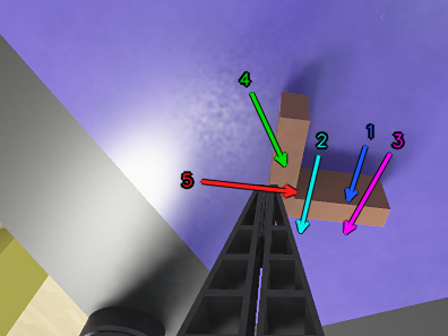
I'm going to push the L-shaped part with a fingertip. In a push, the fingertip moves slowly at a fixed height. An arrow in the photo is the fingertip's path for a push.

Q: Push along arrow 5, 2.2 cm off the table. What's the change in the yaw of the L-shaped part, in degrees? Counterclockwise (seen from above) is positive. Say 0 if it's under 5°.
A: 14
